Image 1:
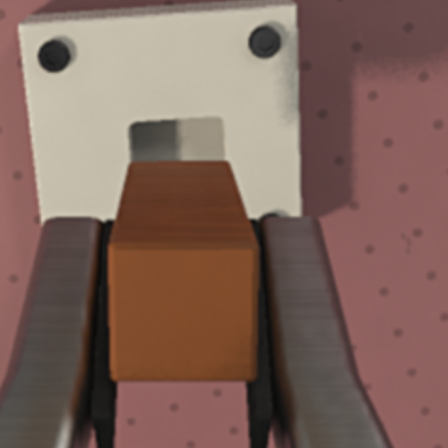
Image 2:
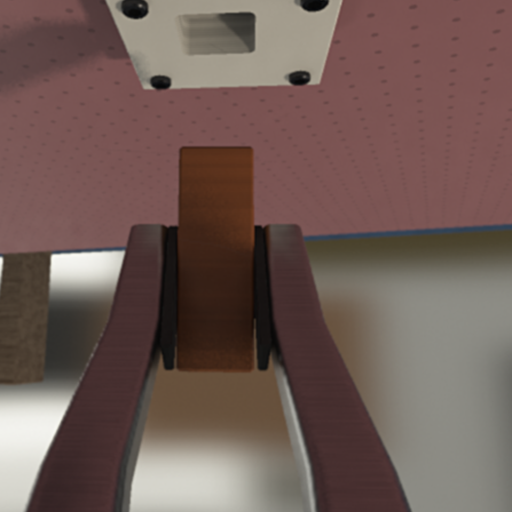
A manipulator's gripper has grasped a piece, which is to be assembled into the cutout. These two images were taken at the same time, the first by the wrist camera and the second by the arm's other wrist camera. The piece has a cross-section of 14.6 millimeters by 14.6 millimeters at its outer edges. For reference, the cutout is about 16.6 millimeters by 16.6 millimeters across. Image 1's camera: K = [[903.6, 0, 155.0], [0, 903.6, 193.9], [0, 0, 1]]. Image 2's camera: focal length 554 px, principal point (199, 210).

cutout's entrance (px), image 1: (178, 165)
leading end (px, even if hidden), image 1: (179, 209)
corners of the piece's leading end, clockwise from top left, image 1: (132, 164), (226, 164), (225, 254), (133, 254)
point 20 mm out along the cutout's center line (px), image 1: (179, 203)
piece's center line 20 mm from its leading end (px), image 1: (180, 249)
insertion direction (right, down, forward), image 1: [0.02, -0.32, 0.95]
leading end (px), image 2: (216, 153)
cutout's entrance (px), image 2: (216, 35)
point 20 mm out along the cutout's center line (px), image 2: (216, 122)
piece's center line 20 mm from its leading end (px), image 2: (215, 250)
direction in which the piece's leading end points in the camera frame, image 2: [0.01, -0.99, 0.13]
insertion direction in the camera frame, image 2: [0.01, -0.98, 0.22]
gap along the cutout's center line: 26 mm
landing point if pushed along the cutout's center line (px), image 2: (216, 38)
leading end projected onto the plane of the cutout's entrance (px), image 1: (178, 158)
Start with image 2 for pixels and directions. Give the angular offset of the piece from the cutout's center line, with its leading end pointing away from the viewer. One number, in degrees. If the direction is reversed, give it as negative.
-6
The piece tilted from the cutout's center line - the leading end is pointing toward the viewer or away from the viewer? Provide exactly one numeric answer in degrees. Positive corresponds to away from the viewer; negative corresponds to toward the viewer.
-6
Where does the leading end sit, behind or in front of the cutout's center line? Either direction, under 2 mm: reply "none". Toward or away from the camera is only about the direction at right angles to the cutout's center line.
none
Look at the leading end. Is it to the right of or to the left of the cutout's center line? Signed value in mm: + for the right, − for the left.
0
